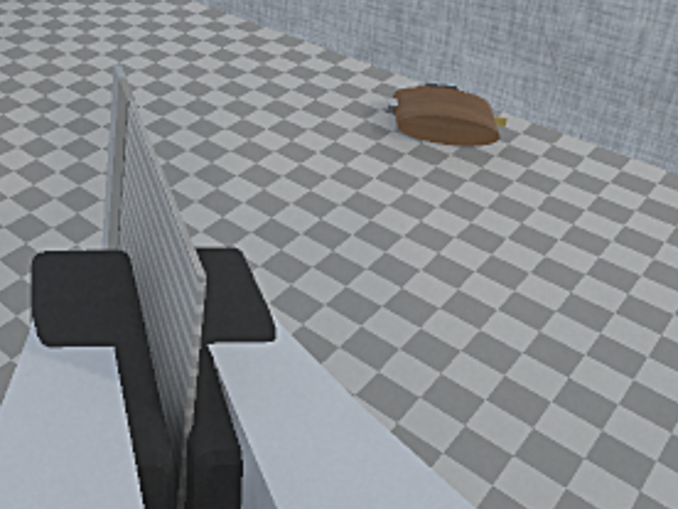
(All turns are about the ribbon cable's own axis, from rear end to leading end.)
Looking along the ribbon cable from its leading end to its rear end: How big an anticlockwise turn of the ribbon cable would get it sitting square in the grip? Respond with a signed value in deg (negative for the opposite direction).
-4
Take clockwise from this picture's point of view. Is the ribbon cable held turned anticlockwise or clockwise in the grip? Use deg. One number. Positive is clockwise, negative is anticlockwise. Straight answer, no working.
4
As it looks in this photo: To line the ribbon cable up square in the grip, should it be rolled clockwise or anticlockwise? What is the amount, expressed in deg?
anticlockwise, 4°
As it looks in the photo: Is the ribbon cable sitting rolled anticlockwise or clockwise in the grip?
clockwise
